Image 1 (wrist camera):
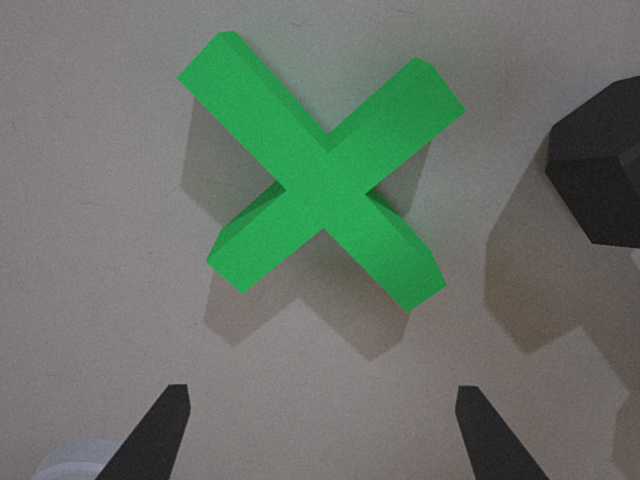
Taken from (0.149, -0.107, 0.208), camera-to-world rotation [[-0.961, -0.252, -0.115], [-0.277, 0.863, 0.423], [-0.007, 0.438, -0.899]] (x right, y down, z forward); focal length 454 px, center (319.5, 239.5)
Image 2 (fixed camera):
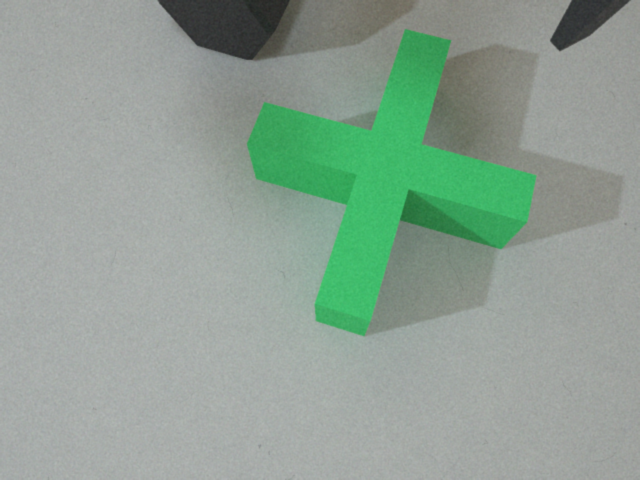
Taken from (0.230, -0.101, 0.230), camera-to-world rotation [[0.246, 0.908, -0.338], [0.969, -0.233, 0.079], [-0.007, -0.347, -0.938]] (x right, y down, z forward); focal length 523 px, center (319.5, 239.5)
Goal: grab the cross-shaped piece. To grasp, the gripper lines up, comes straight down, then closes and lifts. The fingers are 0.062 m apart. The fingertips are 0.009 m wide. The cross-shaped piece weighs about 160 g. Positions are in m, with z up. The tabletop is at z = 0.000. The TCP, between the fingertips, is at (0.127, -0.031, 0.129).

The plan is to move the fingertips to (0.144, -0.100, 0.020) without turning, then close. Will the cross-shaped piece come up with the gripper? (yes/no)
no
